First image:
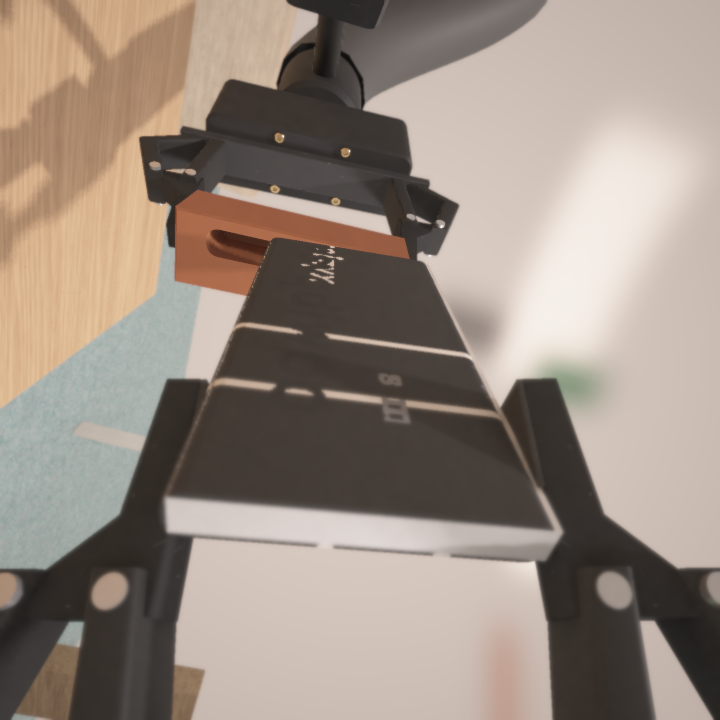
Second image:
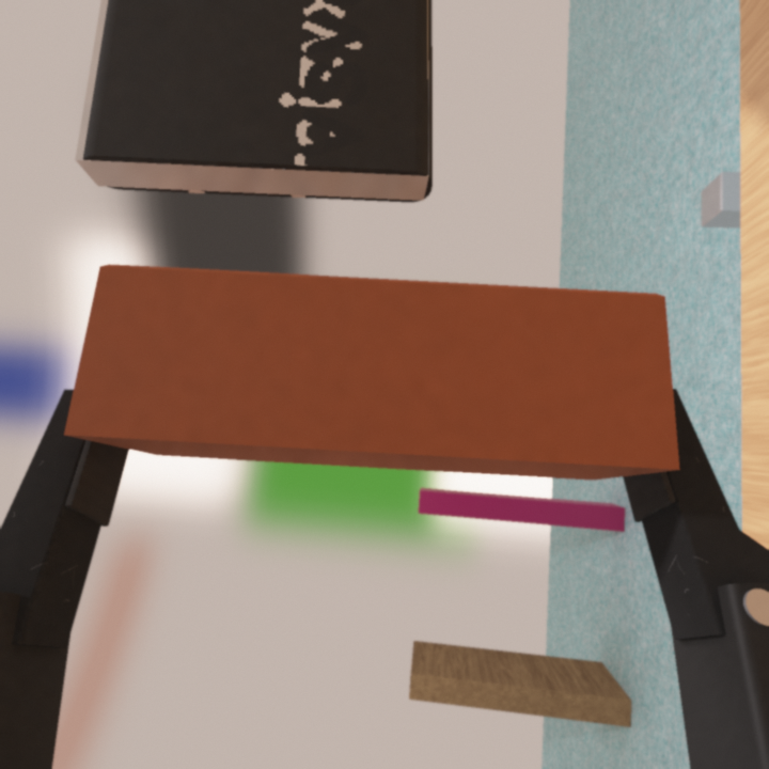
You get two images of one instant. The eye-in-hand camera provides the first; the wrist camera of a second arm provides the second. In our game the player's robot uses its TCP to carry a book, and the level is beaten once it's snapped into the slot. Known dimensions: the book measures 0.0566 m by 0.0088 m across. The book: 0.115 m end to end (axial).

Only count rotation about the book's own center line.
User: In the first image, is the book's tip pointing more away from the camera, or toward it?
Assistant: Away
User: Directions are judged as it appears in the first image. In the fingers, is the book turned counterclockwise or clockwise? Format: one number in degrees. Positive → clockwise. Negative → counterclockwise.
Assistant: +10
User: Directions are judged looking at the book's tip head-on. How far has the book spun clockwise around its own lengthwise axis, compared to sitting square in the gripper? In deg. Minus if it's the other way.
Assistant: -10
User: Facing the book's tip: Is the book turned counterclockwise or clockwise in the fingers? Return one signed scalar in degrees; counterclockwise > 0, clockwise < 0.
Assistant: +10
